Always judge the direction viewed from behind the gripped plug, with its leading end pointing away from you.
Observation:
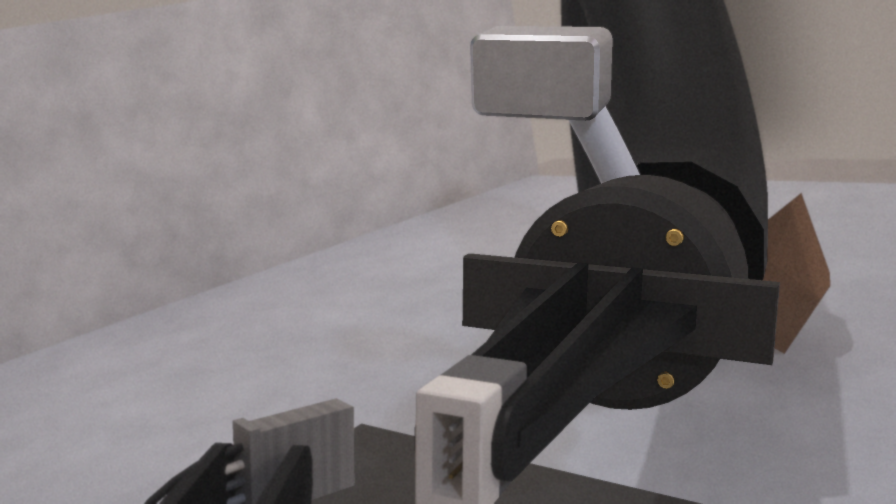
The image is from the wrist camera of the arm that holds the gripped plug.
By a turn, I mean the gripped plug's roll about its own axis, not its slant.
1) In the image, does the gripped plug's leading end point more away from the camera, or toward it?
Away
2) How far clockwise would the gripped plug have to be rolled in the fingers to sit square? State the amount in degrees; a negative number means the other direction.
0
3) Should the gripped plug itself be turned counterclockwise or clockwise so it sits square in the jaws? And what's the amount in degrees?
0°
